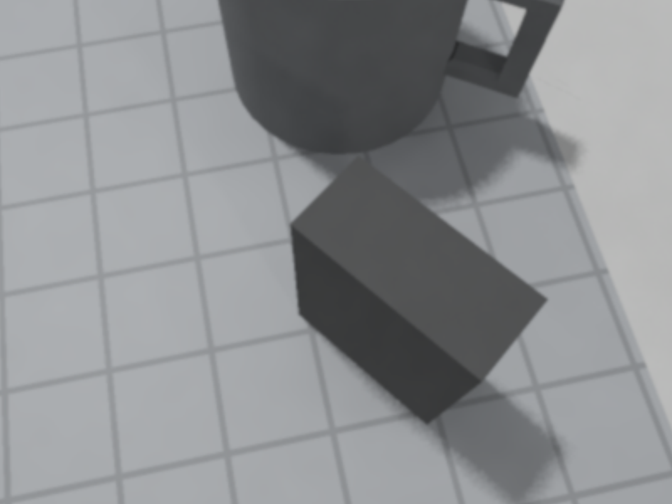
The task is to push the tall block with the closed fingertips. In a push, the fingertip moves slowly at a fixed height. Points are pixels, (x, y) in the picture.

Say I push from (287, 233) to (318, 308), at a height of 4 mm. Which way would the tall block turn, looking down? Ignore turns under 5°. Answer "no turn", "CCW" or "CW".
CCW
